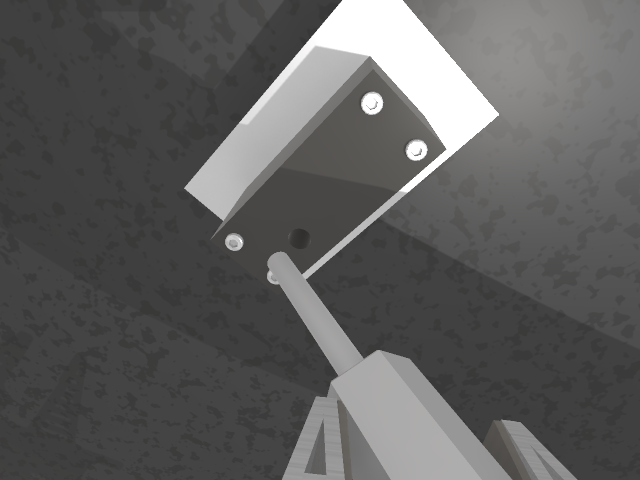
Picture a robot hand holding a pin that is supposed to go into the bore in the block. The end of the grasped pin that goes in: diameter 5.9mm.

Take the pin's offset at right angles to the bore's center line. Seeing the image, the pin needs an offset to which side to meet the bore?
The right
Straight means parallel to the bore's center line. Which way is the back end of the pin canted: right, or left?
It's canted right.
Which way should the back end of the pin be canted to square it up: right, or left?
It should be canted left.
